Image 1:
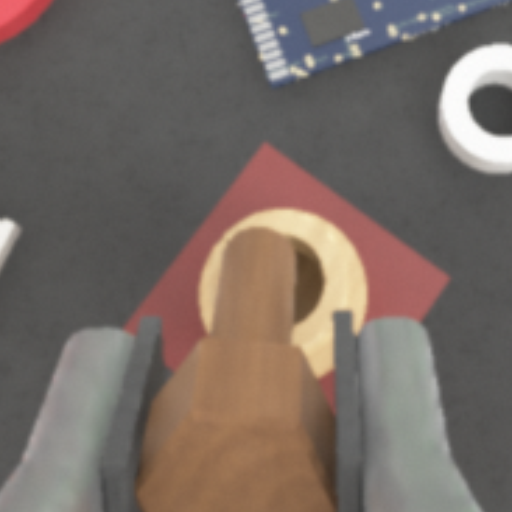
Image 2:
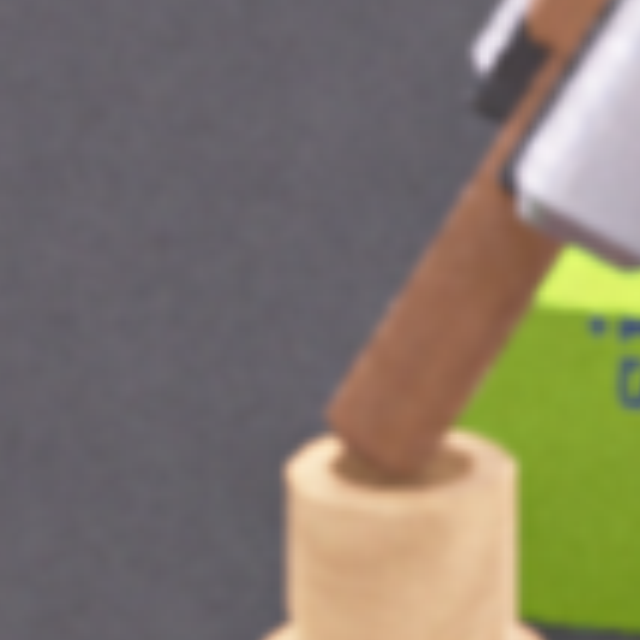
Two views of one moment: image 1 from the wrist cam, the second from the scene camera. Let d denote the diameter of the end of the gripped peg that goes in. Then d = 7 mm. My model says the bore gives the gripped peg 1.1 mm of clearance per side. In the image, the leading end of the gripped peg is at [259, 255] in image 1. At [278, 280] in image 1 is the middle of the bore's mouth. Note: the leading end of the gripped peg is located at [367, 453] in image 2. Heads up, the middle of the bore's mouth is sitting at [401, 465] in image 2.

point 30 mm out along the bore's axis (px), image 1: [261, 237]
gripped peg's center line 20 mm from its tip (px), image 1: [248, 363]
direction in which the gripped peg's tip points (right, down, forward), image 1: [-0.02, -0.21, 0.98]
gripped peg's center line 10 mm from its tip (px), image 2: [455, 316]
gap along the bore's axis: 1.5 mm
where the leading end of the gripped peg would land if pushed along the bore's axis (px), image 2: [367, 477]
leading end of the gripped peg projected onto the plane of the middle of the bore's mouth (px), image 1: [259, 257]

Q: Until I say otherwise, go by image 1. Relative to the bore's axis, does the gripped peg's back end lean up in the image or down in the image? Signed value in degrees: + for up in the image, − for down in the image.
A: -32.1

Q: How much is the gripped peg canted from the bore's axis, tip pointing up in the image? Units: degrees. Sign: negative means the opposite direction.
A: 32.1

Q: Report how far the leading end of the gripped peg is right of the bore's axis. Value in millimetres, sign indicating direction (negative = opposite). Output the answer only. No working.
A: -1.8

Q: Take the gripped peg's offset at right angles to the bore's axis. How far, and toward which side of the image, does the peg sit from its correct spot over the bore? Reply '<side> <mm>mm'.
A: left 1.8mm

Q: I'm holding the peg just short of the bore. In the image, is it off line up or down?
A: up

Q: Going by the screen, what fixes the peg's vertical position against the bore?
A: Bring it lower

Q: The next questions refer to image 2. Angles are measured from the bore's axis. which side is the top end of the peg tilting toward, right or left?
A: right

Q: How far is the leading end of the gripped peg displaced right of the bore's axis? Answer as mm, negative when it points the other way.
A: -2.1
